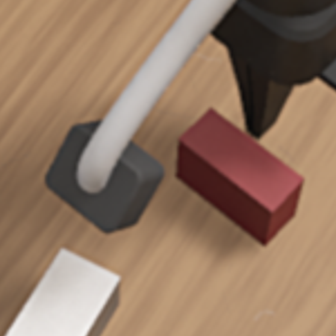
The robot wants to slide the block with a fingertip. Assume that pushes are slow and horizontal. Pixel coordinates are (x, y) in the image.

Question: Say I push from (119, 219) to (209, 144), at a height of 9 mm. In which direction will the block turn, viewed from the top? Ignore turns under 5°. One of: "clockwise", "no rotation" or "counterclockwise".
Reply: clockwise
